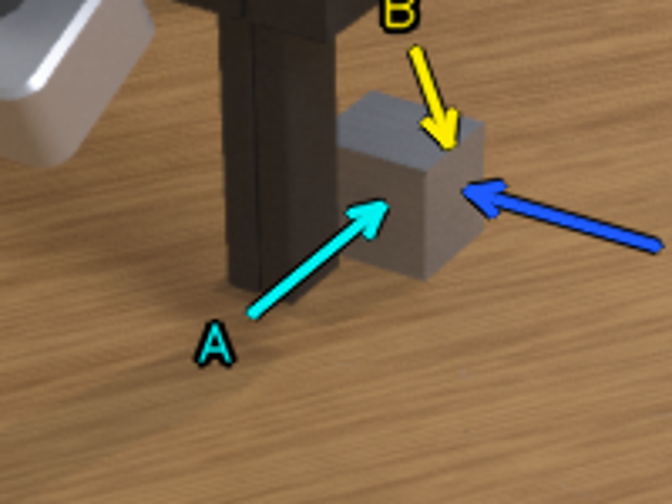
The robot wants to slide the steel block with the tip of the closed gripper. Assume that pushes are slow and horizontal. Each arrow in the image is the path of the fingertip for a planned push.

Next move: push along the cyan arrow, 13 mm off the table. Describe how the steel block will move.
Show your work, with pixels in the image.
The push goes from [253, 312] to [381, 206].
In the image, it goes mostly right.
The center of mass is at [398, 185]. Projected to the push's height, it's at [398, 192].
The push's line passes through the center of mass.
Pushing right, through the center of mass, slides it with almost no turn.
Answer: It slides along with almost no turn.
